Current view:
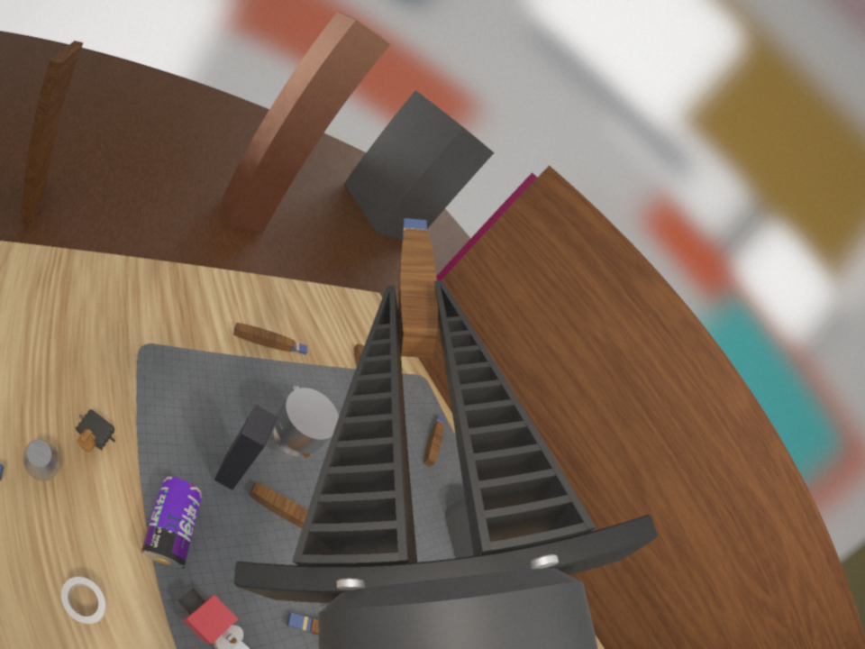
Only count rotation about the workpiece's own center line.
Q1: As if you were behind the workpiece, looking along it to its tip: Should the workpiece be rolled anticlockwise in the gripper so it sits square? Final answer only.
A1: yes
